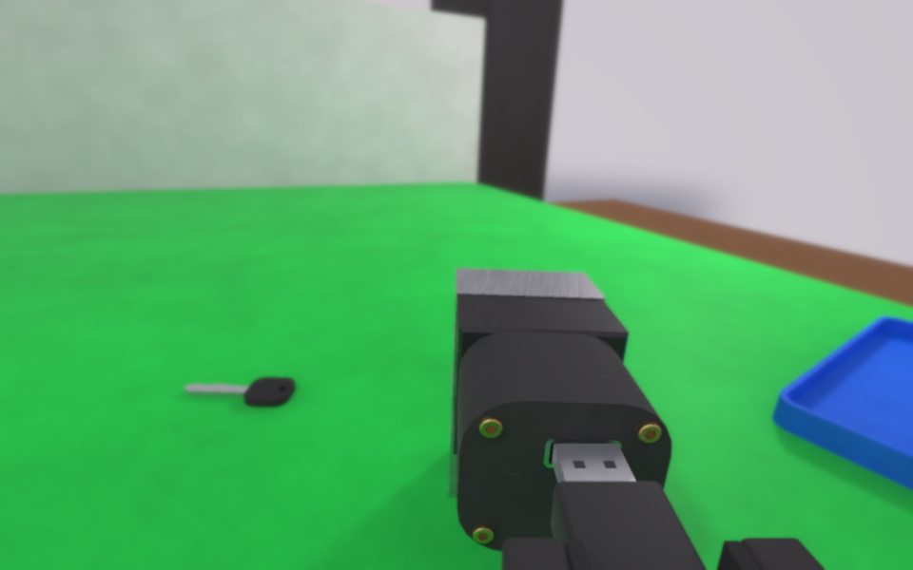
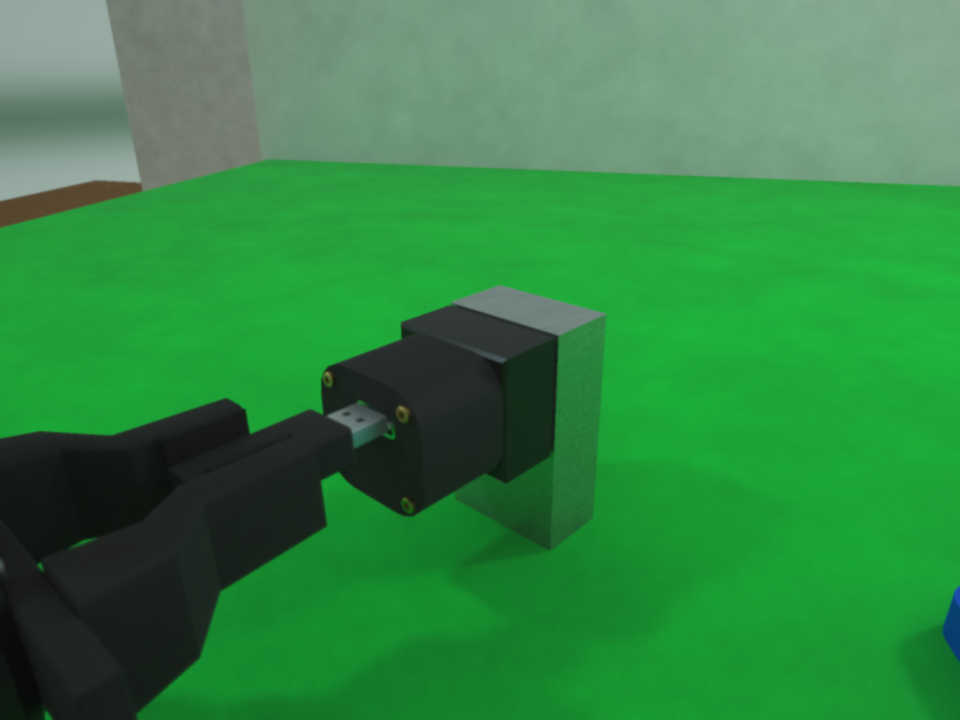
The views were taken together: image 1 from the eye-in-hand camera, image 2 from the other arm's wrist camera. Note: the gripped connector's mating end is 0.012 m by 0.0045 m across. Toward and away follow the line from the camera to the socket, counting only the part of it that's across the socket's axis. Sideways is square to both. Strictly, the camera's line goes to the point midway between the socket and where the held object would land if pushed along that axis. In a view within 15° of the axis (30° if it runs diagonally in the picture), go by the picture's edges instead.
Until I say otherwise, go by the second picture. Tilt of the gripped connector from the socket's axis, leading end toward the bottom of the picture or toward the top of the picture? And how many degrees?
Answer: 0°
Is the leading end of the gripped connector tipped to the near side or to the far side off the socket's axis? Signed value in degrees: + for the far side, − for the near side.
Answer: 0
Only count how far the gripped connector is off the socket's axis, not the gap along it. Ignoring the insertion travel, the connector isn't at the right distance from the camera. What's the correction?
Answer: Move it farther from the camera.
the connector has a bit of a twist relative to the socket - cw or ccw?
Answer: ccw
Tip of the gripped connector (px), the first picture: (584, 452)
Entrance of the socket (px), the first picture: (582, 454)
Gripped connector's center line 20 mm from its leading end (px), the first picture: (619, 546)
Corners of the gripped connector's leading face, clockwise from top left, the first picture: (553, 442), (618, 442), (615, 462), (551, 462)
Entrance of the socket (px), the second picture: (375, 419)
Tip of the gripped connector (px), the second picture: (372, 417)
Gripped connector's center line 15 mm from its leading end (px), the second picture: (322, 439)
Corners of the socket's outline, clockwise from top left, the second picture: (359, 403), (391, 418), (392, 436), (361, 420)
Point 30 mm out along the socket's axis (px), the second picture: (271, 467)
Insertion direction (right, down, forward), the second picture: [0.68, -0.30, 0.67]
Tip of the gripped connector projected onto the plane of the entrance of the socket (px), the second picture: (375, 415)
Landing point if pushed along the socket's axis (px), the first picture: (583, 449)
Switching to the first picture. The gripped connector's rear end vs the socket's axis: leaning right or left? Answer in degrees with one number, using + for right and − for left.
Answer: 0
